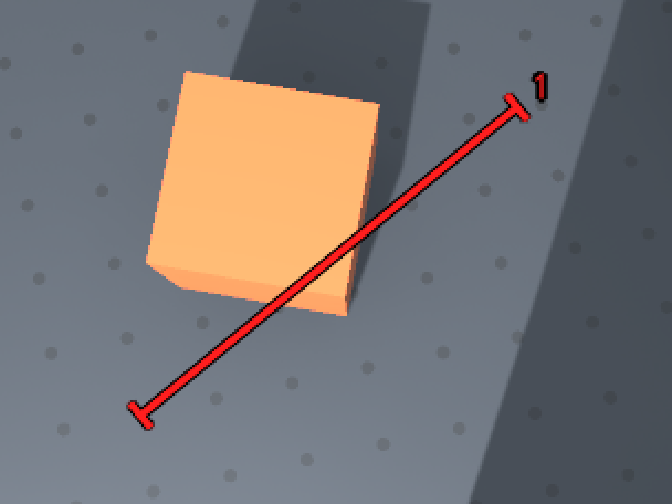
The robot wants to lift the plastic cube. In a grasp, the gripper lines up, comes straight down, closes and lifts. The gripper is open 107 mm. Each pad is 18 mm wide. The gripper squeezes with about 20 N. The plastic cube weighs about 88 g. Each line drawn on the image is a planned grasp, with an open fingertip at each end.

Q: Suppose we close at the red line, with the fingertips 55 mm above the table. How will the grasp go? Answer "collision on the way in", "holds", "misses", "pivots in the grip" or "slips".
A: misses
